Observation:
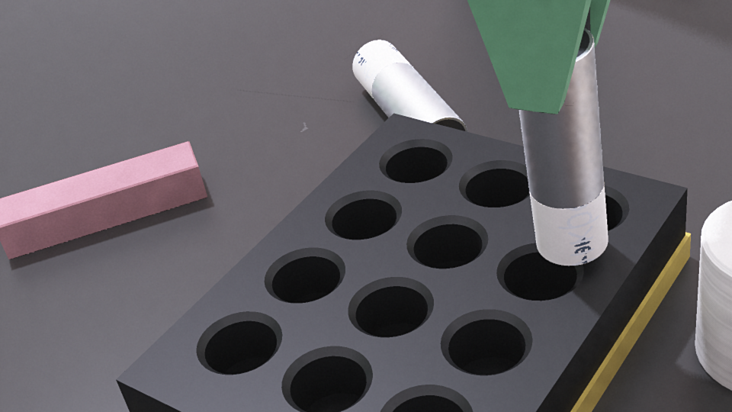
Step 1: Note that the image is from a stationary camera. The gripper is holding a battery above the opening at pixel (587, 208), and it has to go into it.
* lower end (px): (572, 241)
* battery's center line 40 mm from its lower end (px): (561, 135)
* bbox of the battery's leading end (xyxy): [536, 217, 608, 266]
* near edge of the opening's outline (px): (588, 230)
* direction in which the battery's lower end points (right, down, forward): [0.20, 0.75, 0.64]
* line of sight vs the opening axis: 51 deg
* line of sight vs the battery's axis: 47 deg
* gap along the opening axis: 4 mm
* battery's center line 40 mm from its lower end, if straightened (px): (567, 131)
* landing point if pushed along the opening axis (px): (572, 251)
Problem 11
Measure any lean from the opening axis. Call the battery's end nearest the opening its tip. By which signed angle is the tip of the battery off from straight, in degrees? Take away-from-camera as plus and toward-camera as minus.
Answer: +3°
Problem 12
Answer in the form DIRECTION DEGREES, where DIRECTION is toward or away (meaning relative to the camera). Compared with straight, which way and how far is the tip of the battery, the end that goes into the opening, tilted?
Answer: away 3
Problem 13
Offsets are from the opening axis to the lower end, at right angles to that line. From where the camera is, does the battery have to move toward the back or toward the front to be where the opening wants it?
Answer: back
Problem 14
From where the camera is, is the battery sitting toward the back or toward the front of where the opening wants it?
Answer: front
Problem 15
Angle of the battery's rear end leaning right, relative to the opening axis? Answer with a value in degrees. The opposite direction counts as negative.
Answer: -2
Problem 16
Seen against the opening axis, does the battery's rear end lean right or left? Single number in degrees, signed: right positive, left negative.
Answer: -2
